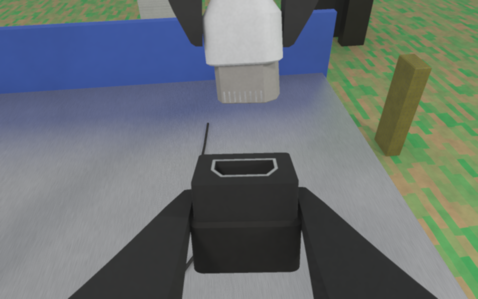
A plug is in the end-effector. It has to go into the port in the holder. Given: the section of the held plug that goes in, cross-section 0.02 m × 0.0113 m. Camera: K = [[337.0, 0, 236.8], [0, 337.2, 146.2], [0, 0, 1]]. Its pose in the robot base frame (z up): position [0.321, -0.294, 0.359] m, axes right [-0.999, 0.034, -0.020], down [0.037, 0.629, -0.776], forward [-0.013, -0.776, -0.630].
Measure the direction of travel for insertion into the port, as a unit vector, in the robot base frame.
[0.00, 0.31, -0.95]
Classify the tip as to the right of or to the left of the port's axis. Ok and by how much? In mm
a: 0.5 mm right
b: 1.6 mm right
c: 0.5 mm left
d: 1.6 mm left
b
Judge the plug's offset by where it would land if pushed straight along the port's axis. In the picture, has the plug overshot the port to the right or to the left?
It has overshot to the right.
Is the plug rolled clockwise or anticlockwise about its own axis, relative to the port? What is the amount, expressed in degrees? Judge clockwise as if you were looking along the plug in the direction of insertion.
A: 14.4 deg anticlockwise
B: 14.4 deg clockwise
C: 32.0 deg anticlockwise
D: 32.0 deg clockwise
B
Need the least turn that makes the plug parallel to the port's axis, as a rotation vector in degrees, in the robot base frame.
[0, -3, -1]
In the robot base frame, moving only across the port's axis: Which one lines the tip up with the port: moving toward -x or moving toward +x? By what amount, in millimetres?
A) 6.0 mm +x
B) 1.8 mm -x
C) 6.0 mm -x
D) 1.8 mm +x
D
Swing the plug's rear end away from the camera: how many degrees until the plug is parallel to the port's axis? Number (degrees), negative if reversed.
0.6
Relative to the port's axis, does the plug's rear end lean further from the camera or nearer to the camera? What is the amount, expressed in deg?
0.6 deg nearer
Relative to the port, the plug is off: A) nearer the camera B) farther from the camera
B
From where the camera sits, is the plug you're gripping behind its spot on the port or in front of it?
Behind
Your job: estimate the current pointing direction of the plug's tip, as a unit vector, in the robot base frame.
[-0.06, 0.30, -0.95]
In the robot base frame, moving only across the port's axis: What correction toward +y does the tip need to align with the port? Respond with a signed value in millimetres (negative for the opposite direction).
5.5
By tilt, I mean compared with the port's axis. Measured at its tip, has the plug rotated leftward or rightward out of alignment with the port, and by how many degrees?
Rightward, 3.3°
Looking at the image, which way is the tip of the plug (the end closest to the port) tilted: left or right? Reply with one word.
right
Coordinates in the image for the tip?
(247,99)
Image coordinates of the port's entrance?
(244,167)
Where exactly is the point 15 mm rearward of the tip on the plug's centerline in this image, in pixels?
(243,52)
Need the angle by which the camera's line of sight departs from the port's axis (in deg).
65.2
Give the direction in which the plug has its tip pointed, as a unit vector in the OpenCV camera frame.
[0.09, 0.92, 0.37]
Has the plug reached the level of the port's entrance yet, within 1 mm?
No
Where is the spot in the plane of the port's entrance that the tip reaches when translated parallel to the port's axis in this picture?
(248,160)
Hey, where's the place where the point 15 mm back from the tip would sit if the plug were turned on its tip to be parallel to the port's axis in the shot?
(246,52)
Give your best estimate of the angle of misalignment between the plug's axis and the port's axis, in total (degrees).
3.3
